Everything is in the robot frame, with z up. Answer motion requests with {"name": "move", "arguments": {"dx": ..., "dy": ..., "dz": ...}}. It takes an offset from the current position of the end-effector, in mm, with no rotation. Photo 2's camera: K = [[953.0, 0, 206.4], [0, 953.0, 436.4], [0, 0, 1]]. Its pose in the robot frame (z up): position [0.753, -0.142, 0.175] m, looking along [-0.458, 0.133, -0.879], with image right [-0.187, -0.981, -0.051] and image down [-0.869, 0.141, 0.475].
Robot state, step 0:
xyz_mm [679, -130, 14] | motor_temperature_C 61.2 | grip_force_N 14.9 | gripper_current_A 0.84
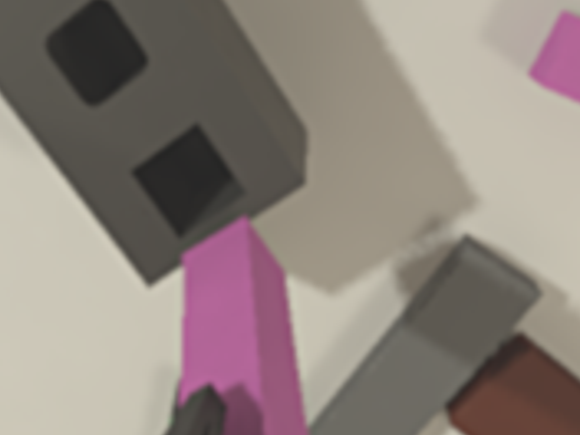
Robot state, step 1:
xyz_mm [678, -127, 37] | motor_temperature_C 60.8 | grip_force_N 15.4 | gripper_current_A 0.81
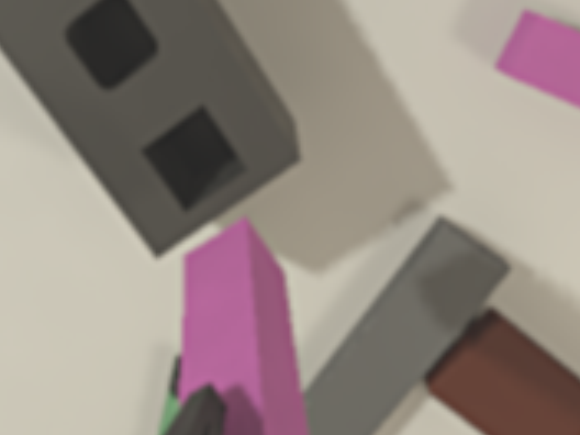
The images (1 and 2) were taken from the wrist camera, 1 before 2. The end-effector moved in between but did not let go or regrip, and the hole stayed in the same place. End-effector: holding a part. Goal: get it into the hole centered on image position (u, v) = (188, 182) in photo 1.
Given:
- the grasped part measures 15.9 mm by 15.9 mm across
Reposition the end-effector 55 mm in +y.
{"name": "move", "arguments": {"dx": 0, "dy": 55, "dz": 0}}
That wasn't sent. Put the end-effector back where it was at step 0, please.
{"name": "move", "arguments": {"dx": 1, "dy": -3, "dz": -23}}
